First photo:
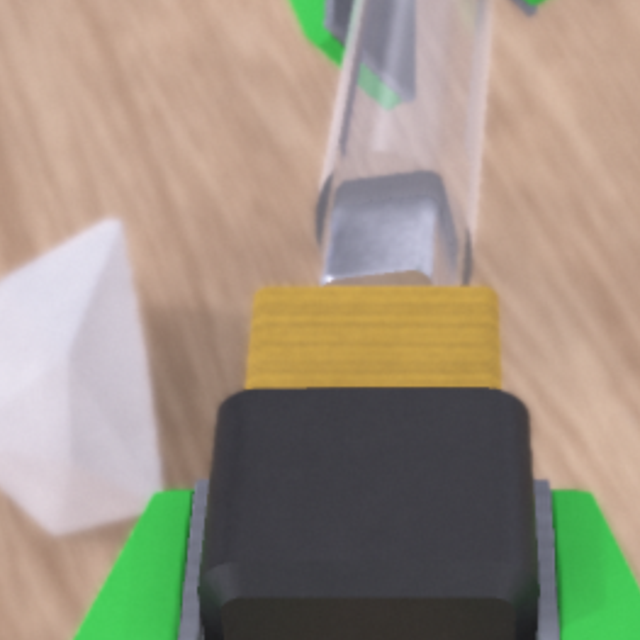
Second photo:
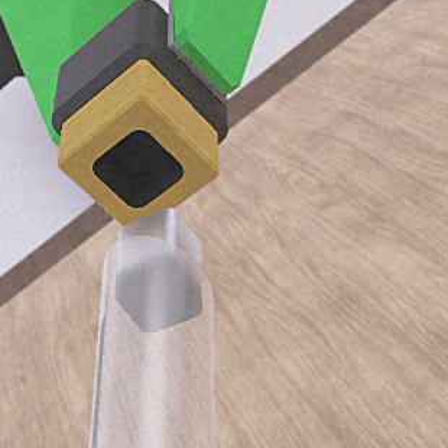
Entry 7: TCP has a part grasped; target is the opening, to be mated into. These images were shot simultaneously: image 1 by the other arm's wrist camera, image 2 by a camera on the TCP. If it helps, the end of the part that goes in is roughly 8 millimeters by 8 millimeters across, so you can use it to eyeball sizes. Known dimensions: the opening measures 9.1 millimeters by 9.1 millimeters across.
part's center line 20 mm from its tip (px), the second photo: (156, 362)
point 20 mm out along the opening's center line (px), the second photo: (134, 270)
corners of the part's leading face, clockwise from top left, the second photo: (114, 228), (173, 203), (205, 247), (148, 270)
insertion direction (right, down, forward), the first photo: [-0.02, 0.73, -0.68]
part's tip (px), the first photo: (384, 317)
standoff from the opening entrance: 9 mm
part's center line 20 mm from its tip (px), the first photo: (407, 147)
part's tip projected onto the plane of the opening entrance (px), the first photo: (382, 416)
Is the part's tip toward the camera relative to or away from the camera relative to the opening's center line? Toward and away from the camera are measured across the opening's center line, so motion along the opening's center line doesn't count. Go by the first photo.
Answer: away
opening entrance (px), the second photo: (138, 170)
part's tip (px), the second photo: (160, 238)
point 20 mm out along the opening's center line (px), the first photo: (382, 165)
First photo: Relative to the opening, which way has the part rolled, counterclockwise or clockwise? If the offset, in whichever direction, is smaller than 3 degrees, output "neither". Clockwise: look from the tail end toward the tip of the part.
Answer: clockwise
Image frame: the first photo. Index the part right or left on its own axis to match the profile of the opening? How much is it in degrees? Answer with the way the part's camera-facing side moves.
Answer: right, 12 degrees
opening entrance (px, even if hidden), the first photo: (378, 367)
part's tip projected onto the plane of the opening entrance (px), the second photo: (161, 193)
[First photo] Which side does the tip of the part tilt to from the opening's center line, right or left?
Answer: left
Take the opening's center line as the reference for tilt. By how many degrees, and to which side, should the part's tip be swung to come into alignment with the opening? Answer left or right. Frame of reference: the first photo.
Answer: 4 degrees, right
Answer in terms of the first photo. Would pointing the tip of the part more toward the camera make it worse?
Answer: Yes
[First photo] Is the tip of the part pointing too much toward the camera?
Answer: Yes
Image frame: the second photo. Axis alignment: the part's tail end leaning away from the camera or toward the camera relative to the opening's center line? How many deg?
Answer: away, 5 degrees
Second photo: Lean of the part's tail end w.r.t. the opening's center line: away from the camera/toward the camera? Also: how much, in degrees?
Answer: away, 5 degrees
